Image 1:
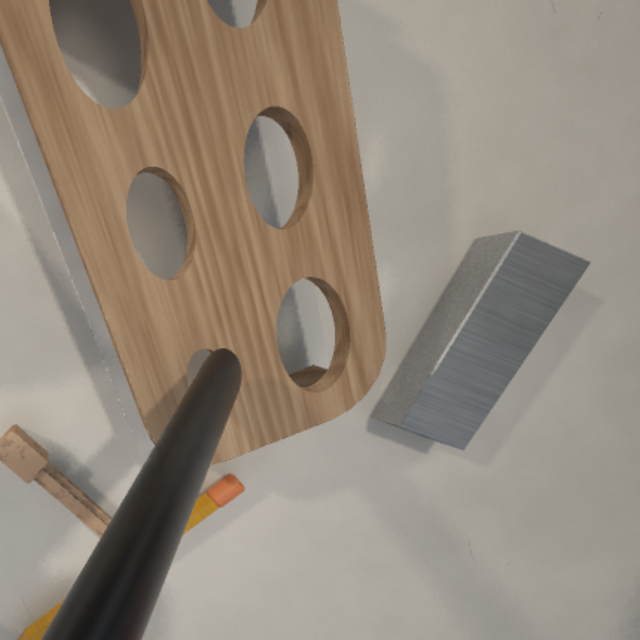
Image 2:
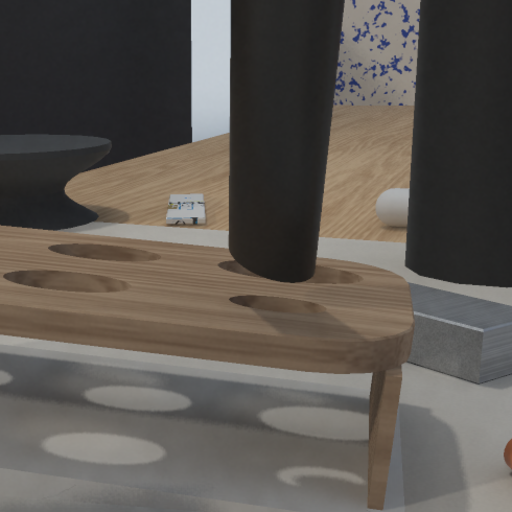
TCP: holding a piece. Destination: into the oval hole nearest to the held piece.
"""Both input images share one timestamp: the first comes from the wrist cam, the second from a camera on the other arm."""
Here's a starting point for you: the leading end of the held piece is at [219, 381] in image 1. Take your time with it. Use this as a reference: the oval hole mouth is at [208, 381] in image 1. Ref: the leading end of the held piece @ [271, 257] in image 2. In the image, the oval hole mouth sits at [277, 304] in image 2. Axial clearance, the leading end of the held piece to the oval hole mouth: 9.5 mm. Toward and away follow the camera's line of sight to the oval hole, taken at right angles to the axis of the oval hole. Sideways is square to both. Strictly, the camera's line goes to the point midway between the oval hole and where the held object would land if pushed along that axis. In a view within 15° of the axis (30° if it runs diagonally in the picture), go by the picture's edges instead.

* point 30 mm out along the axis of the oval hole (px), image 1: [257, 409]
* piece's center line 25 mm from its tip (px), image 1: [197, 426]
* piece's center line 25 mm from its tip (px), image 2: [276, 161]
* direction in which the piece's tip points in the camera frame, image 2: [0.05, 0.61, 0.79]
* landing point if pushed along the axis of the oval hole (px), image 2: [266, 303]
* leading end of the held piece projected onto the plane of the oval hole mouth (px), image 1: [206, 374]
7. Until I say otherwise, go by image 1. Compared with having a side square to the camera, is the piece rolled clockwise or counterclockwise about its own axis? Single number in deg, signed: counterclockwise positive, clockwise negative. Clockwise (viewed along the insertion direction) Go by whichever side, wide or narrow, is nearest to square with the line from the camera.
14.3
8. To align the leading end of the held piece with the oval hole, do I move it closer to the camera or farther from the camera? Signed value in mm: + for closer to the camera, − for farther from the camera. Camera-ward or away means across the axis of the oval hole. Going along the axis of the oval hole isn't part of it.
-2
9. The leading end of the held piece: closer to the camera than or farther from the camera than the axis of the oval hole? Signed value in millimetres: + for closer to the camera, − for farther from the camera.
2
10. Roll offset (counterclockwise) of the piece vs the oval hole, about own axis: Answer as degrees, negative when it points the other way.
-22.7
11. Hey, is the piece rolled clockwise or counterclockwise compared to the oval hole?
clockwise
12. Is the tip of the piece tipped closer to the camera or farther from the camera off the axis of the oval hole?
farther
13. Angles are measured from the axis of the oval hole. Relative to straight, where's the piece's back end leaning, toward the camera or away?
It's leaning toward the camera.
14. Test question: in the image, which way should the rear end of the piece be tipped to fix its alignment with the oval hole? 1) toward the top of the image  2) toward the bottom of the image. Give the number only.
1
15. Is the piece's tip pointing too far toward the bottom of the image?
No
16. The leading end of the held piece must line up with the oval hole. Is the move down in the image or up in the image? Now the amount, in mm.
1 mm down
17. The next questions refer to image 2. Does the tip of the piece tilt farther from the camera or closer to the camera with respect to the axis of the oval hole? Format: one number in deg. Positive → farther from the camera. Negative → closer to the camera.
33.9
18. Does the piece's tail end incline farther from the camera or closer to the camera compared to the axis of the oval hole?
closer
